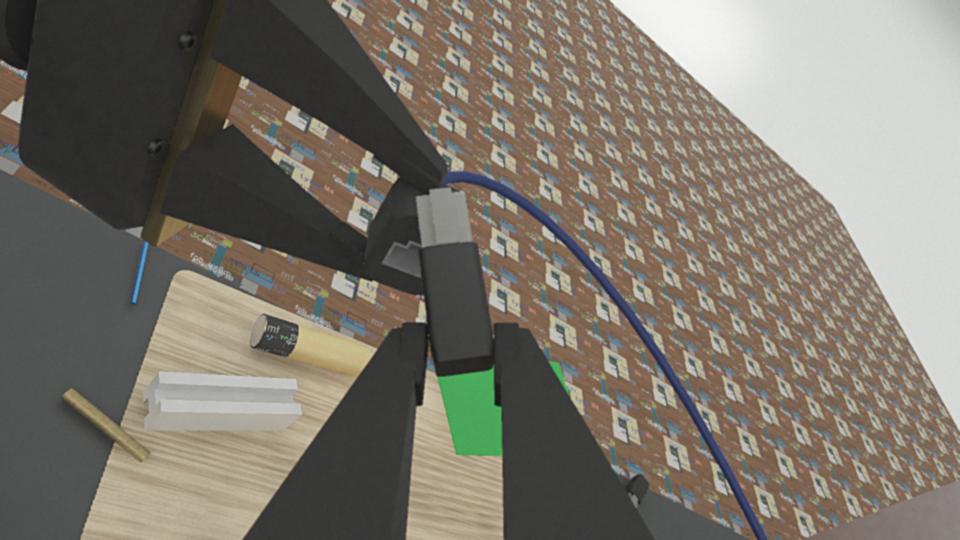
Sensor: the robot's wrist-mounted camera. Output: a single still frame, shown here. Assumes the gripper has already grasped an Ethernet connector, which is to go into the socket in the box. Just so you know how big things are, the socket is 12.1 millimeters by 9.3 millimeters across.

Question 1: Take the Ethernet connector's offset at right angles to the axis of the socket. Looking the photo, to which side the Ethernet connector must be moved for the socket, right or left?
Left

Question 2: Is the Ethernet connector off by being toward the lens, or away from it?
Toward the lens, 21.9 mm.

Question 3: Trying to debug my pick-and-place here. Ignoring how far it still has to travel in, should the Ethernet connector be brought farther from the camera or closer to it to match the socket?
Farther

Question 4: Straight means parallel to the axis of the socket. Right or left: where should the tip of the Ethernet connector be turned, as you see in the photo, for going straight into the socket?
right

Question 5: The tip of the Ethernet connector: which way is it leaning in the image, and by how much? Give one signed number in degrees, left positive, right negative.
9.2°

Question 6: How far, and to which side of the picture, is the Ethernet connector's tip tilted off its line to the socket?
9.2° to the left

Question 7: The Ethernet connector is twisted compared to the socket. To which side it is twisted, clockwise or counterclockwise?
Counterclockwise

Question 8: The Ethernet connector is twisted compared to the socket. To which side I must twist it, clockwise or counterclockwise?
Clockwise

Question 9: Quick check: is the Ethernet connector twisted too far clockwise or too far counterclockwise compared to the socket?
counterclockwise

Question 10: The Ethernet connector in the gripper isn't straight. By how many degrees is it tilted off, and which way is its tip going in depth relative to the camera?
19.8°, tip toward the camera
